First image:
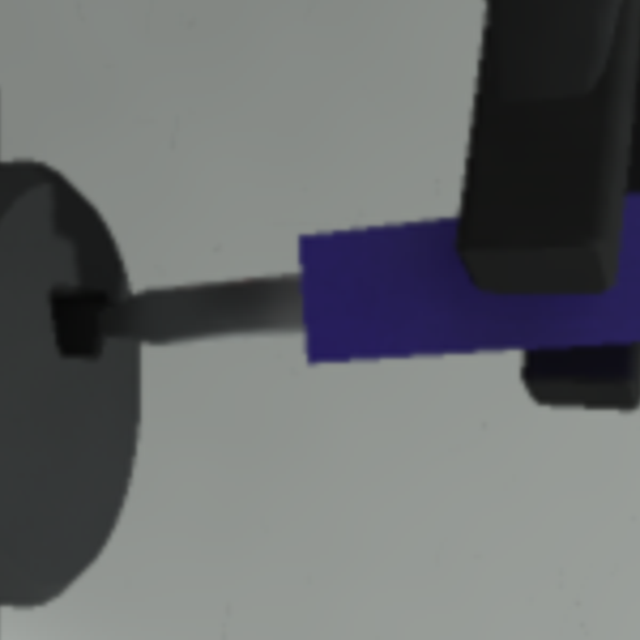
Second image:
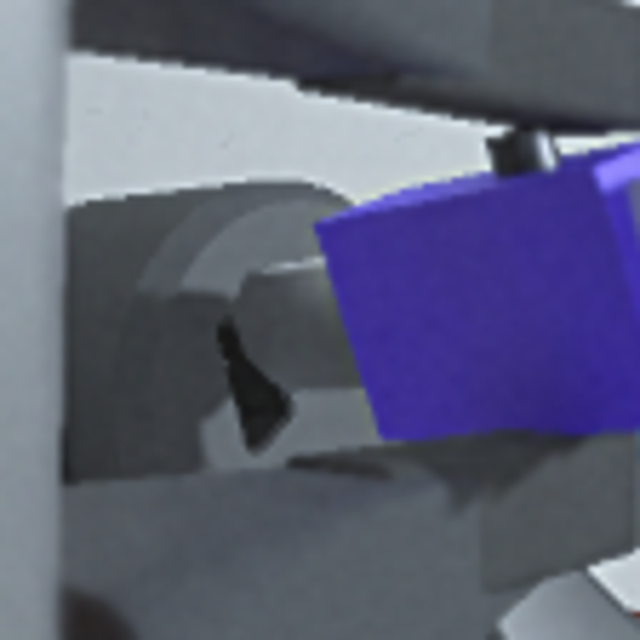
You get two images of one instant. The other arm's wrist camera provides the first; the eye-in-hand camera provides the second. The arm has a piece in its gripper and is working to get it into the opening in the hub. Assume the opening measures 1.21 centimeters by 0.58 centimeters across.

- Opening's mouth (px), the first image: (80, 323)
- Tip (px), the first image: (106, 323)
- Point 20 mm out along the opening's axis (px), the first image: (298, 315)
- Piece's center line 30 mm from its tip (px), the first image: (445, 292)
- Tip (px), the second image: (248, 329)
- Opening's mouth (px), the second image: (258, 379)
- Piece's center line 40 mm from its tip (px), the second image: (575, 289)
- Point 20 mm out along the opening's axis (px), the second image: (418, 381)
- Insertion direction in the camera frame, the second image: [-0.79, 0.04, 0.61]
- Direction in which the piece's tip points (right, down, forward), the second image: [-0.74, 0.10, 0.67]
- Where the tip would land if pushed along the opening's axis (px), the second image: (245, 329)
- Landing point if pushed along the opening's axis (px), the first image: (102, 324)
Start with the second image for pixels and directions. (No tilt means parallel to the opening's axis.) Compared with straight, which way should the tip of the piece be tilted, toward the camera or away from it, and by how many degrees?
Toward the camera, 5°
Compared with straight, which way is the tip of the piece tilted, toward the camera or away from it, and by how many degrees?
Away from the camera, 5°
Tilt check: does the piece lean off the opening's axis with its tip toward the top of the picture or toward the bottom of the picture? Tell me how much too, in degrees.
Down, 3 degrees
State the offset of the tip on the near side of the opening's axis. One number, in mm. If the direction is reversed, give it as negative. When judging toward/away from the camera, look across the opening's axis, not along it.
+1.6
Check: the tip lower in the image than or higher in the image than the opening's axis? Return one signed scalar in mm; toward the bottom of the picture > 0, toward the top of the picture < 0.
-4.7
